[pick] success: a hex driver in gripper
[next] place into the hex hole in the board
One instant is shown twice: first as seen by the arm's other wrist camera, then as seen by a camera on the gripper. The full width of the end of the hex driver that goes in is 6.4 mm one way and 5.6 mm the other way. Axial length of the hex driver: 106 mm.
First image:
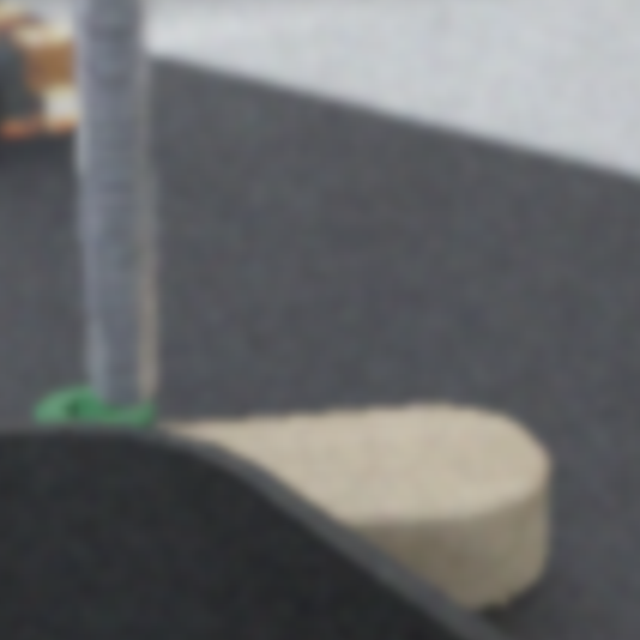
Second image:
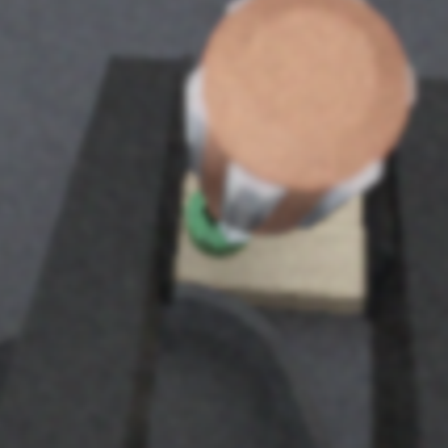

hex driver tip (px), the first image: (123, 393)
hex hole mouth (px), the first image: (94, 406)
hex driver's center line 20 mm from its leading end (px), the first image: (117, 208)
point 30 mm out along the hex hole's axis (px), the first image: (73, 106)
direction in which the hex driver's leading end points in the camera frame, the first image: [0.04, 0.93, 0.37]
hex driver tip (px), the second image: (237, 224)
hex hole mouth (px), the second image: (220, 211)
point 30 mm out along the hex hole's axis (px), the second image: (224, 143)
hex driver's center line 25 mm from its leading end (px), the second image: (246, 206)
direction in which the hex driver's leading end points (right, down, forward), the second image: [-0.05, 0.23, 0.97]
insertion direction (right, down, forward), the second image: [-0.03, 0.44, 0.90]
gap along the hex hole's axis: 2 mm
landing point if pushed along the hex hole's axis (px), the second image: (237, 229)
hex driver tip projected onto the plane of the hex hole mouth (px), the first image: (125, 416)
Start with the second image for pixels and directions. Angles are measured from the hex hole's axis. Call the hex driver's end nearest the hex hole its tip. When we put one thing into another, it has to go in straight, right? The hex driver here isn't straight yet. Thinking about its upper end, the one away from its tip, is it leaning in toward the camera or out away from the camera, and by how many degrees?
In toward the camera, 12 degrees.
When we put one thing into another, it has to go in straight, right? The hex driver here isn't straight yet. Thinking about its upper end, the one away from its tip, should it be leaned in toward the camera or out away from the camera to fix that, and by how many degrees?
Out away from the camera, 12 degrees.
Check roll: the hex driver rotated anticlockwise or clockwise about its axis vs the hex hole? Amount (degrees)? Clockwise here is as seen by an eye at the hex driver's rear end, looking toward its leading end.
Unclear from this view: somewhere between 13° clockwise and 15° anticlockwise. A closer look or another angle would help.
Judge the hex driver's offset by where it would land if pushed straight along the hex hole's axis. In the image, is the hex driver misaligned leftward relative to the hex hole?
No
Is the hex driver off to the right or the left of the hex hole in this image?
The right
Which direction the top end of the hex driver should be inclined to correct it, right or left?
It should be inclined to the left.
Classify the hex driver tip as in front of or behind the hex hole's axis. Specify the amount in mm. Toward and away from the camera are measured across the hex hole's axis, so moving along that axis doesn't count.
3 mm in front
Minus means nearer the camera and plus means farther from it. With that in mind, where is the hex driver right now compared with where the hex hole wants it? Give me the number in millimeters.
-3 mm
